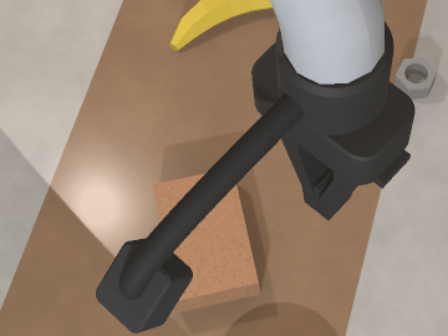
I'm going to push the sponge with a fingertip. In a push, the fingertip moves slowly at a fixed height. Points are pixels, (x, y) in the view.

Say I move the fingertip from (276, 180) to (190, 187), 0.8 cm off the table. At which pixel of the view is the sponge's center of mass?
(206, 239)

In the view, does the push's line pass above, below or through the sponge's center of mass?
Above it

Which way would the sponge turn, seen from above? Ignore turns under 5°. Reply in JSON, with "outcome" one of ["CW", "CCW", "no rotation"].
{"outcome": "CCW"}
